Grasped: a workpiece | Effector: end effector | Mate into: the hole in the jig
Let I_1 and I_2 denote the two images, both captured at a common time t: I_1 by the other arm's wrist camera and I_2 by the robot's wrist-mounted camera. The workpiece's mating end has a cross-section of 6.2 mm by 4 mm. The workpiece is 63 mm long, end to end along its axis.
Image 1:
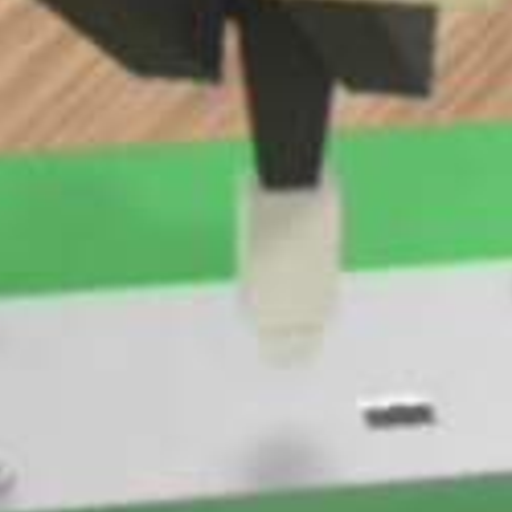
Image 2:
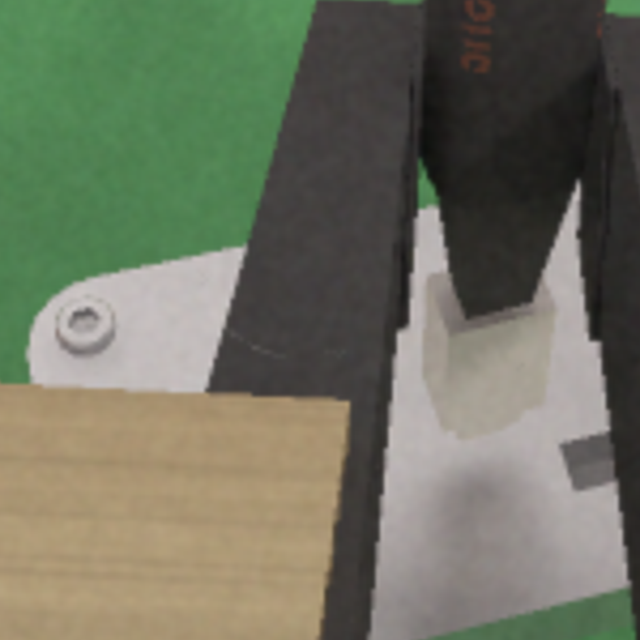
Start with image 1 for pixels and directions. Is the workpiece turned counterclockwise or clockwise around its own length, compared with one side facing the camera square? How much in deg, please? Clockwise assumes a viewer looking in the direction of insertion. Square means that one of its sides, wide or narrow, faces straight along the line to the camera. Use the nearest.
Can't tell exactly from this view: probably between 7 degrees clockwise and 23 degrees counterclockwise. I'd look again from closer, or from another side.
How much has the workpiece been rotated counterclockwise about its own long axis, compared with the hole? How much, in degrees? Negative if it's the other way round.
3
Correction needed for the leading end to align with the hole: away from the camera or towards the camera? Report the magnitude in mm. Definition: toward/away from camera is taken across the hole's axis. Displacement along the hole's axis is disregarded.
towards, 1.3 mm
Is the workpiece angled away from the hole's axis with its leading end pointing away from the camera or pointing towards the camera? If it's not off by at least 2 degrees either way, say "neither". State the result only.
towards
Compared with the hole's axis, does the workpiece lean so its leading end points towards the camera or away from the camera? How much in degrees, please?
towards, 3 degrees
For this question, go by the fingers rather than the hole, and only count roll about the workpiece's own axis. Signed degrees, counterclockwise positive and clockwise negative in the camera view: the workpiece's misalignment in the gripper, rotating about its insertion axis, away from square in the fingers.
20°
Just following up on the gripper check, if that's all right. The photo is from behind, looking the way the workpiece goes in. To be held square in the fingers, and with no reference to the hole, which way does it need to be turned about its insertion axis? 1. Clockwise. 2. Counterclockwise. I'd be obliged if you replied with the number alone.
1
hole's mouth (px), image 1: (399, 413)
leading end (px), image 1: (288, 363)
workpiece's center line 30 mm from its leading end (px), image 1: (287, 91)
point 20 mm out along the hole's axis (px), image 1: (403, 243)
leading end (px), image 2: (479, 425)
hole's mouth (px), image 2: (605, 457)
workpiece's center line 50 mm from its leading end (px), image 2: (512, 50)
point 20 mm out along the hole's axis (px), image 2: (627, 342)
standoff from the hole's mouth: 5.2 mm
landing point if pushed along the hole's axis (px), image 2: (476, 453)
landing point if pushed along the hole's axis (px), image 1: (288, 405)
